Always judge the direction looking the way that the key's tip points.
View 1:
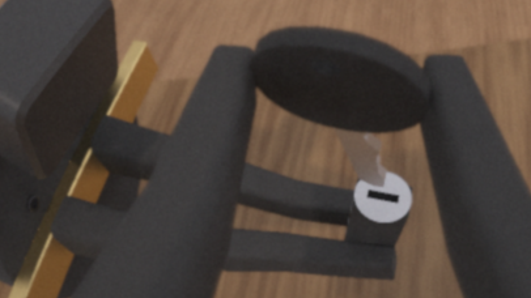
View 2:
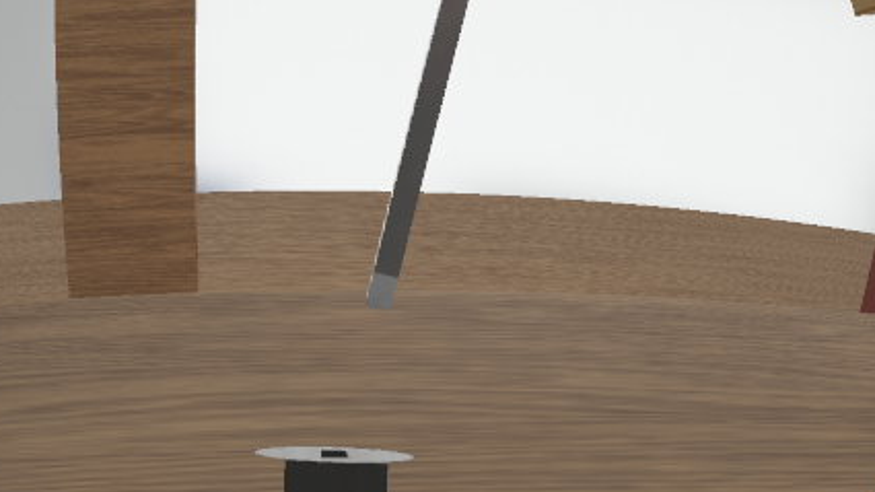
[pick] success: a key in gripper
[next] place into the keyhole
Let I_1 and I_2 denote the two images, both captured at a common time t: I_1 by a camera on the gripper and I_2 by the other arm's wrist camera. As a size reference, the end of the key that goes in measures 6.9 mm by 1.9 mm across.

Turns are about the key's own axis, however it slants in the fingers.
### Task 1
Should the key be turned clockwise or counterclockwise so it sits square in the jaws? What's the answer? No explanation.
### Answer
Counterclockwise
